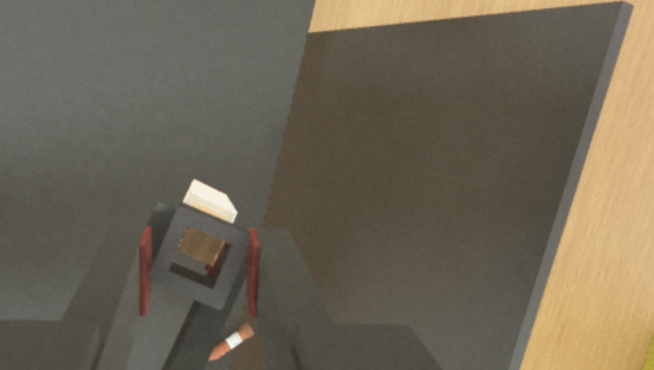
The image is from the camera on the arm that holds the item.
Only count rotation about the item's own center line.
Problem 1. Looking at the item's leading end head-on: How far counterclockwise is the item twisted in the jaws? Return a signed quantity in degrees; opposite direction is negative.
22

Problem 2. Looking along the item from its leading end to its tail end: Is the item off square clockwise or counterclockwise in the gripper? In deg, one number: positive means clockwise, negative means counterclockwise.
-22
